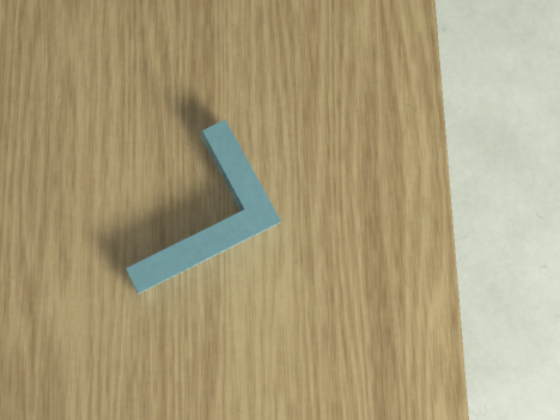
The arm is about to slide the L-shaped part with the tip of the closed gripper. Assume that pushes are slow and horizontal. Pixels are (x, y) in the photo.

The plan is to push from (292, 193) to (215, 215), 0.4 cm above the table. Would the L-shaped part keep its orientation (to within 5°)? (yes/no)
yes
